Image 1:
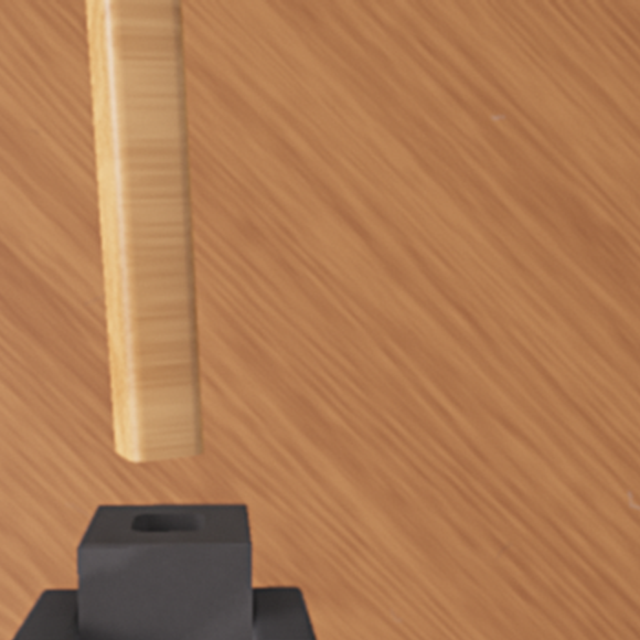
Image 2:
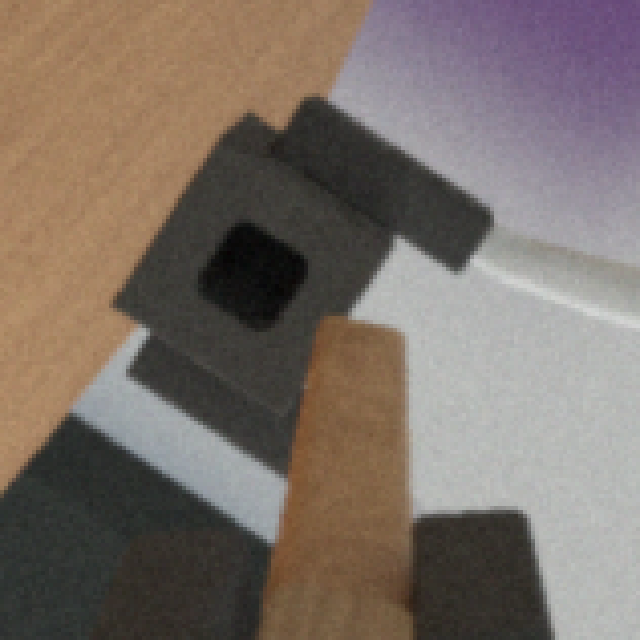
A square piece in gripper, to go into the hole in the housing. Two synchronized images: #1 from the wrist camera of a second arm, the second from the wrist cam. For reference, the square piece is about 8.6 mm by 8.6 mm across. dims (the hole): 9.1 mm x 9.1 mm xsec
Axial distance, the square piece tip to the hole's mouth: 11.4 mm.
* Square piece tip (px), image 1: [159, 451]
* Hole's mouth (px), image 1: [168, 522]
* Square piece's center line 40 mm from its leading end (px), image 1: [137, 76]
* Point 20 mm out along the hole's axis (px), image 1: [166, 363]
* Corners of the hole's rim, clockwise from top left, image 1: [135, 513], [205, 513], [204, 531], [129, 532]
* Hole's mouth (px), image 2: [252, 276]
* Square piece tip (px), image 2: [356, 365]
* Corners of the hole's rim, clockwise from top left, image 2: [238, 212], [316, 263], [266, 339], [188, 289]
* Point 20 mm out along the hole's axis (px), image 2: [239, 303]
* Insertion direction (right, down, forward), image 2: [-0.03, -0.08, 1.00]
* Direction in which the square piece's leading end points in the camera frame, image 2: [-0.03, -0.12, 0.99]
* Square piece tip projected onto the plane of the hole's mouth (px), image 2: [357, 346]
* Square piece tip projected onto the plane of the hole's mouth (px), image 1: [161, 549]
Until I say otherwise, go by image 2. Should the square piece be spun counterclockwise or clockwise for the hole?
Clockwise
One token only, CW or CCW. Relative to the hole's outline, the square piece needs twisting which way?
CW
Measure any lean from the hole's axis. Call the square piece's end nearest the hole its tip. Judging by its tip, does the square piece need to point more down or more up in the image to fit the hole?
down
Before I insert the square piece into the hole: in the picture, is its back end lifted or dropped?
Dropped
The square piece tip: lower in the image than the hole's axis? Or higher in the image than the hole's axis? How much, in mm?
Lower, 7.1 mm
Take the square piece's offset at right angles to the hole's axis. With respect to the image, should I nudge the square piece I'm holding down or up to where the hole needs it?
up
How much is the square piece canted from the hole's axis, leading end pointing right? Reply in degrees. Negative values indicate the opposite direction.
0
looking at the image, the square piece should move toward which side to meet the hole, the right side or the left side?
the left side
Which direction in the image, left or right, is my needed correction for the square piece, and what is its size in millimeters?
Left, 10.3 mm
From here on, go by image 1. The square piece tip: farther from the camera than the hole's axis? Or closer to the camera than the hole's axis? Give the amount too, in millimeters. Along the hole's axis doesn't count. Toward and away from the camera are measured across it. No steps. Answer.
Closer, 12.5 mm
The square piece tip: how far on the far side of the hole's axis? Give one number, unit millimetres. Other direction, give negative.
-12.5
